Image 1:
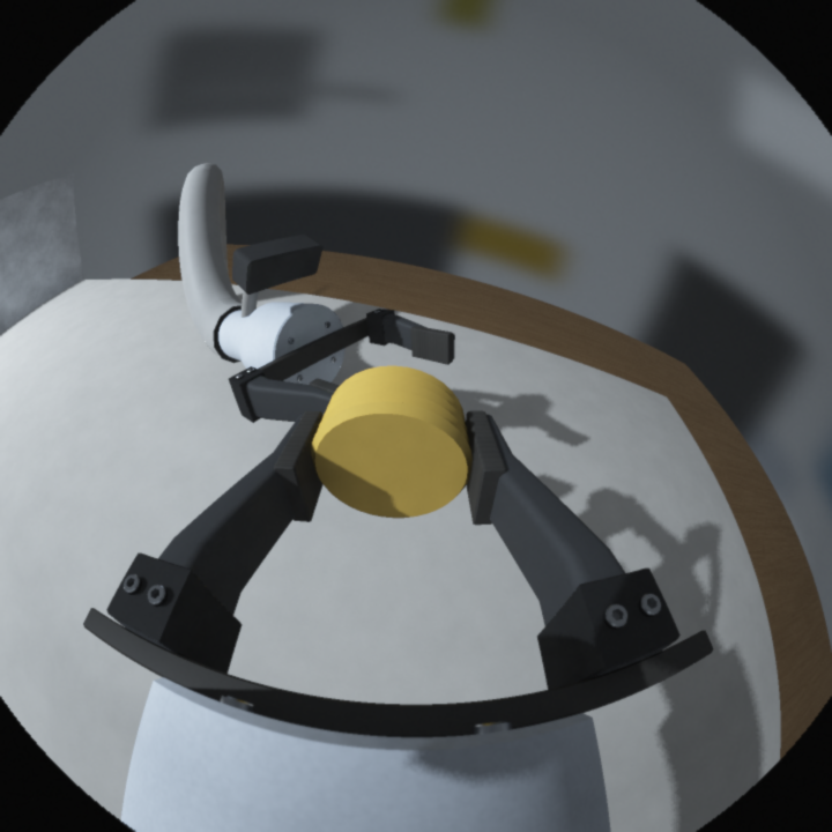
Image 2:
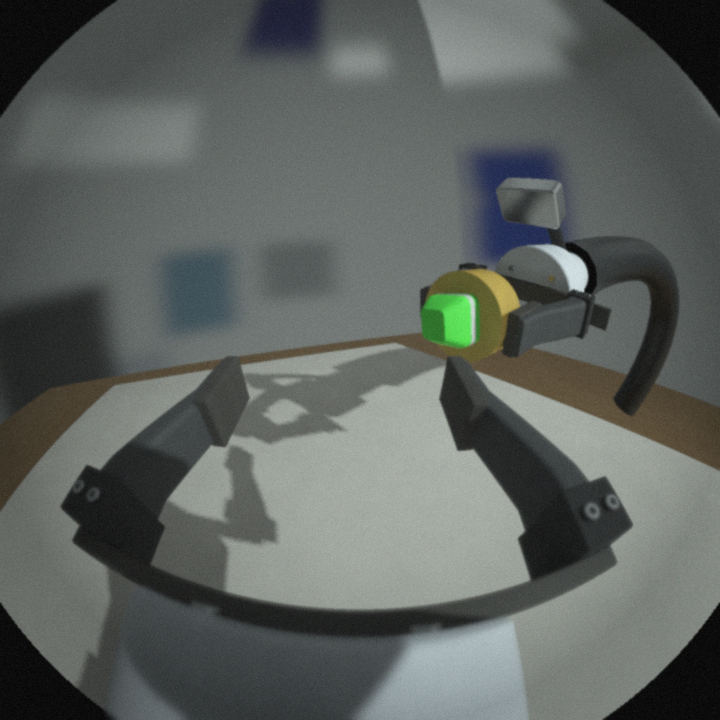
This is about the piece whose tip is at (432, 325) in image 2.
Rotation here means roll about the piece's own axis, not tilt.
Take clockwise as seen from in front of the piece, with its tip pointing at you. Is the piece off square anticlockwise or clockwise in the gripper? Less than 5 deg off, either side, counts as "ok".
Anticlockwise

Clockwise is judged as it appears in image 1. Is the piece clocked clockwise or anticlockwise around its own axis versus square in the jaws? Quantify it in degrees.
Clockwise, 11 deg

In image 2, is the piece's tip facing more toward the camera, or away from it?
Toward

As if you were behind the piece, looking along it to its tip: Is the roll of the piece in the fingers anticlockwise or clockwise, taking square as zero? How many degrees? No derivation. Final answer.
Clockwise, 11 deg
